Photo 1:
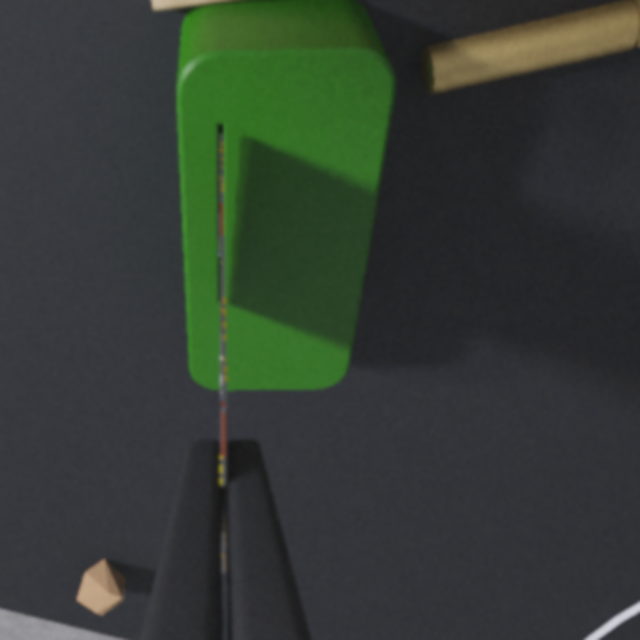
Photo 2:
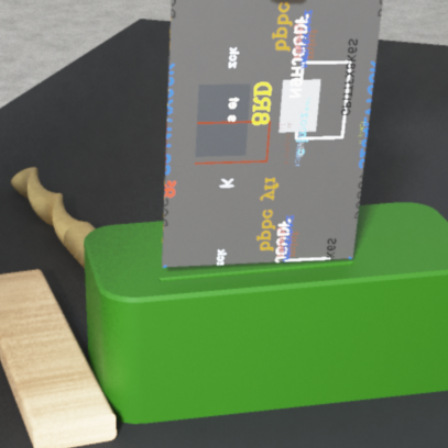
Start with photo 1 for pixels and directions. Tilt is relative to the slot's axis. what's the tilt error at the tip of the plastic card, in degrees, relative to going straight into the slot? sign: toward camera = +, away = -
+2°
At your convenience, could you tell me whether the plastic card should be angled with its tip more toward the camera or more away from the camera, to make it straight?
Away
